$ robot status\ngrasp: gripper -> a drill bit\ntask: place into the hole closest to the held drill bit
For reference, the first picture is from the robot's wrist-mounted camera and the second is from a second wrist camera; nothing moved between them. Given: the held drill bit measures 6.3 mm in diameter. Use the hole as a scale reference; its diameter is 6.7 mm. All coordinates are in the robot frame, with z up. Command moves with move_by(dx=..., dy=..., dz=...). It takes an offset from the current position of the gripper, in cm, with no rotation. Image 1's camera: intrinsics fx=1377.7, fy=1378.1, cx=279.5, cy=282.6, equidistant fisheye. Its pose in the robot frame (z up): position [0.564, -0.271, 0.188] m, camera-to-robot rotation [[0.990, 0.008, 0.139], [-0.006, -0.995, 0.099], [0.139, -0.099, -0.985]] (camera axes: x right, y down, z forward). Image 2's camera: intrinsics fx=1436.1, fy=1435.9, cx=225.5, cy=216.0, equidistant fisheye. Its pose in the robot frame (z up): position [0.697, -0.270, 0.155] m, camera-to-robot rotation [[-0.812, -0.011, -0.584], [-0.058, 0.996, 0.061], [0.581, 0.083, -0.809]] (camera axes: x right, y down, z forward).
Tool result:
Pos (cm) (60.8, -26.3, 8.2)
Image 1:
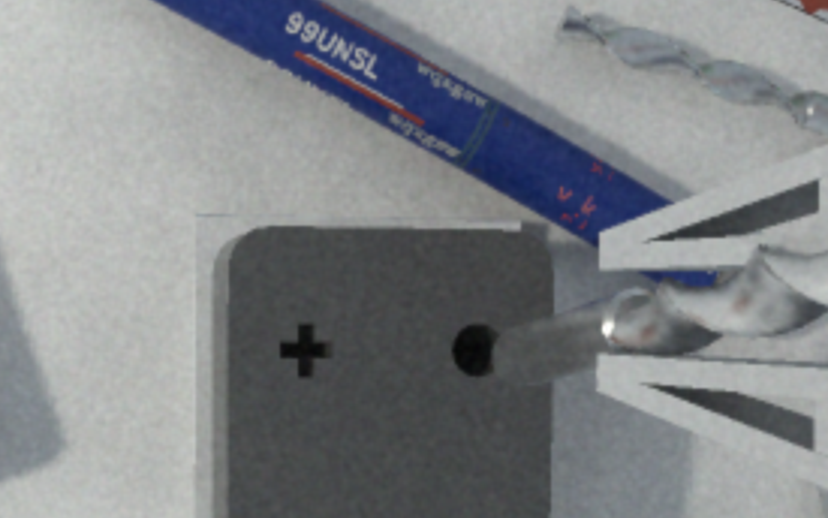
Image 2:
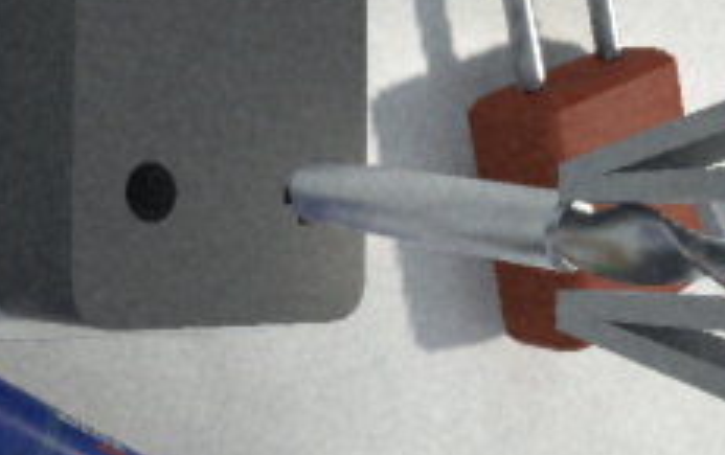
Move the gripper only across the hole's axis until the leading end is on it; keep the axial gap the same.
move_by(dx=0.3, dy=0.0, dz=0.0)

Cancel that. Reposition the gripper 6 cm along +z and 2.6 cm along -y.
move_by(dx=0.0, dy=-2.6, dz=6.0)
